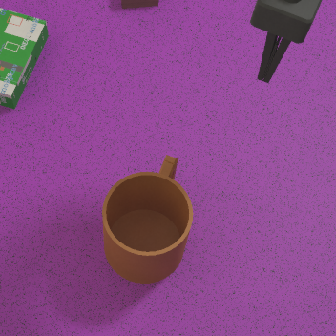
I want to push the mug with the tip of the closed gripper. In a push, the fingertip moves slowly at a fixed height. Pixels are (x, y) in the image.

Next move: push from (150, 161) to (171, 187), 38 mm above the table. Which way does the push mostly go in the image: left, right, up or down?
down

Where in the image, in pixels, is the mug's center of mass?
(147, 226)

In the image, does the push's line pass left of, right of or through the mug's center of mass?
Right of it

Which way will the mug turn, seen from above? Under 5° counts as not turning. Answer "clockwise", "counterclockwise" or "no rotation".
clockwise
